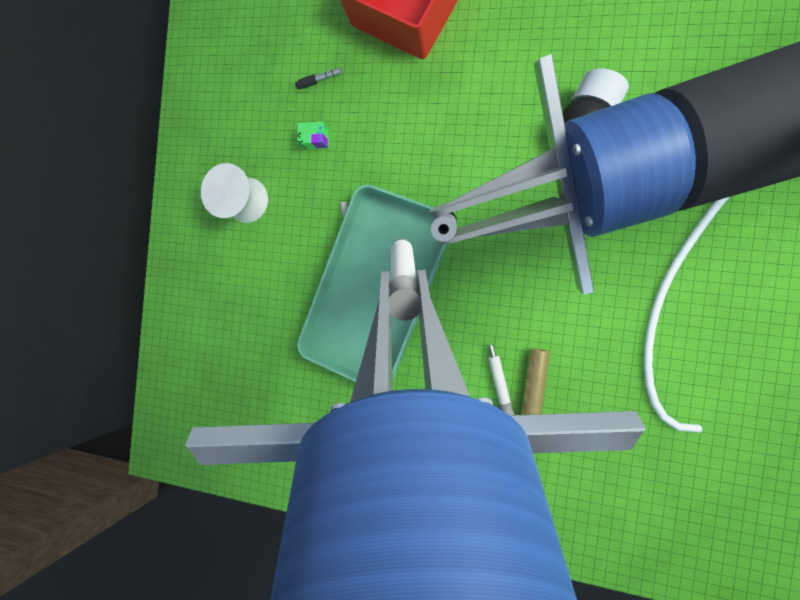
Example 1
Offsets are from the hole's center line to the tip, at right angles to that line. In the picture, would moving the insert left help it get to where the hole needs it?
No

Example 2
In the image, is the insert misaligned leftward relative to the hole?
Yes

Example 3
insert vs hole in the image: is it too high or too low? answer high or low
low

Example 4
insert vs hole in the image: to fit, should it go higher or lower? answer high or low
high

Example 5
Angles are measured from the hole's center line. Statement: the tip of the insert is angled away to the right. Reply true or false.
false

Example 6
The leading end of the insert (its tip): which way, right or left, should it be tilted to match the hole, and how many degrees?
Right, 9°

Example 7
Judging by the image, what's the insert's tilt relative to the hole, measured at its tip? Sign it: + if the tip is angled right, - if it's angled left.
-9°

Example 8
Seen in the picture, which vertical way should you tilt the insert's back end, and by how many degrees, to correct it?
Up, 5°
